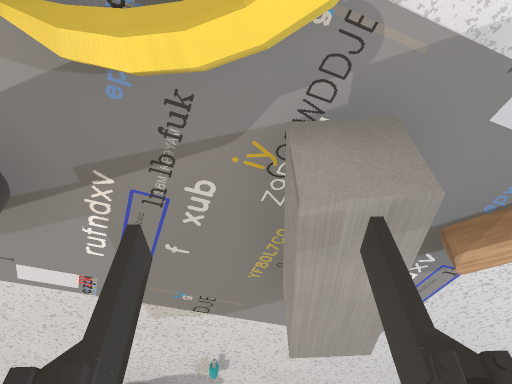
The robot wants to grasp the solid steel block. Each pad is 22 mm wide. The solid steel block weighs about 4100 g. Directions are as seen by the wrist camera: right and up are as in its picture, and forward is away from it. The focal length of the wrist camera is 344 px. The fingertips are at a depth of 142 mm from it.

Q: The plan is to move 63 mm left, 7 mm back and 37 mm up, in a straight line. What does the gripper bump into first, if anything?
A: The solid steel block

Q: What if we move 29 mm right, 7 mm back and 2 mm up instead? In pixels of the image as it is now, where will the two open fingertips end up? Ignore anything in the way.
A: [214, 239] and [443, 232]

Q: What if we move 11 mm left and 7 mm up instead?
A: [120, 224] and [338, 217]
